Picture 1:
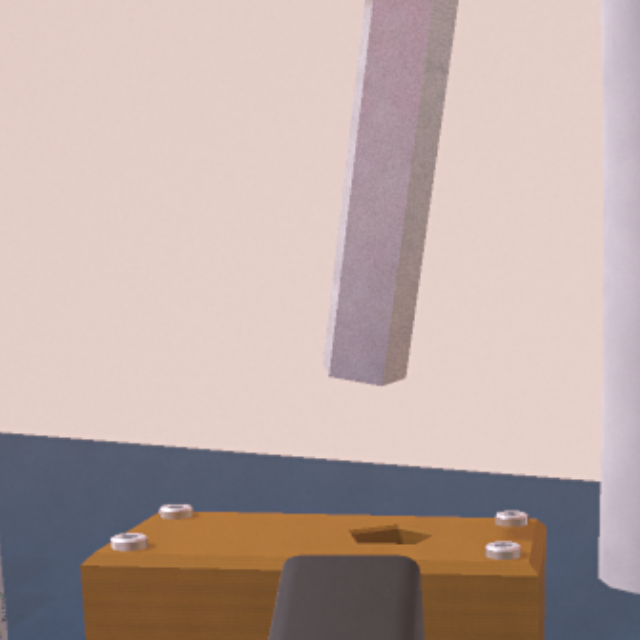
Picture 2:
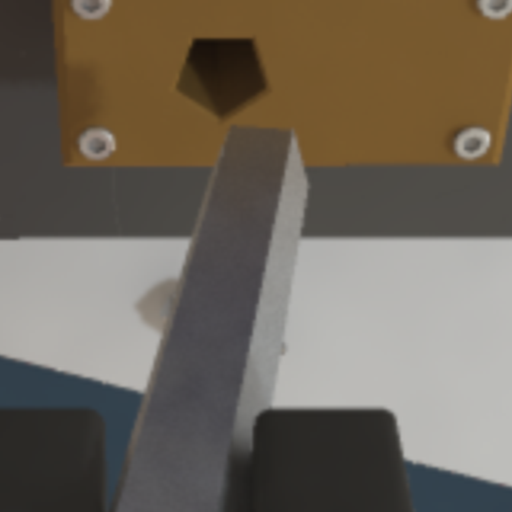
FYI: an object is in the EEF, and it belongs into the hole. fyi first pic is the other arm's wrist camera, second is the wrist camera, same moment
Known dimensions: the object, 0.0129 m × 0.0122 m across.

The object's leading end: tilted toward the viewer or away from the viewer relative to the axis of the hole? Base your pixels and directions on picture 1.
Away

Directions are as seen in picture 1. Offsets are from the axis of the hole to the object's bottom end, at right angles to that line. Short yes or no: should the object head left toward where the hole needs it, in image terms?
No

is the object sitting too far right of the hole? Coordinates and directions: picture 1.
no

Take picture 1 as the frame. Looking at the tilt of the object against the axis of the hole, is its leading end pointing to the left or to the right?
Left

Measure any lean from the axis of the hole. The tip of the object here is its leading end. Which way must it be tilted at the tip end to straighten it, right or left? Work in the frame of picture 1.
right
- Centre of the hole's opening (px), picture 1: (391, 534)
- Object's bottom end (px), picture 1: (362, 373)
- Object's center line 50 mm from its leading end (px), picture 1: (406, 19)
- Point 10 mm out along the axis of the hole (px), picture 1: (390, 471)
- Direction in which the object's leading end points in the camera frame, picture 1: [-0.17, 0.92, 0.36]
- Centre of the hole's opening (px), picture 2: (221, 77)
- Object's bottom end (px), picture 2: (259, 167)
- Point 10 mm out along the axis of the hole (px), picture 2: (223, 112)
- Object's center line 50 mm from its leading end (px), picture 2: (207, 384)
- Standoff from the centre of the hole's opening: 25.0 mm
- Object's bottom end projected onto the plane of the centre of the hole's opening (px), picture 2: (250, 72)
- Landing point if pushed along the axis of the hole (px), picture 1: (365, 535)

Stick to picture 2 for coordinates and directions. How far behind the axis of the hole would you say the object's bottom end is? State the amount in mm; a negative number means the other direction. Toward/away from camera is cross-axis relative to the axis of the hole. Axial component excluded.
-0.2
